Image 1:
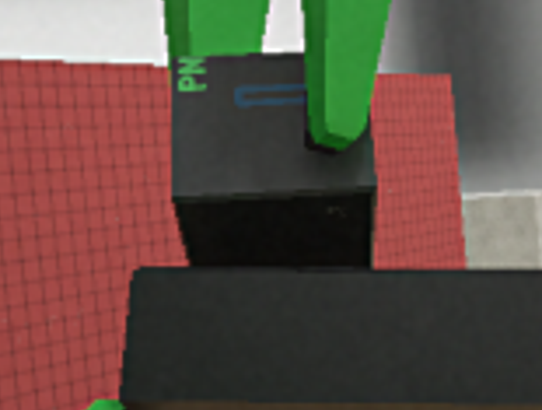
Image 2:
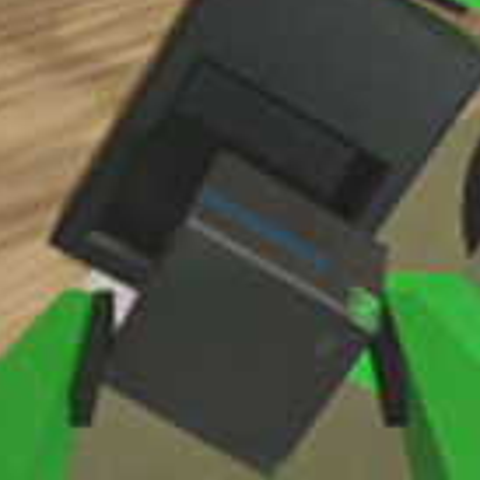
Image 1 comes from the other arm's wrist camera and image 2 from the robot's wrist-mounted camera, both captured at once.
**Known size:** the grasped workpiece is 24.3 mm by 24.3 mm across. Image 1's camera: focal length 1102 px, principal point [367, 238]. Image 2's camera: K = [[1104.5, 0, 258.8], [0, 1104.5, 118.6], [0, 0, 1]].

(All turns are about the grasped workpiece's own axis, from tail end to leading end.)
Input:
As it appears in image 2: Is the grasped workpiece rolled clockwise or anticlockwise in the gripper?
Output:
Clockwise
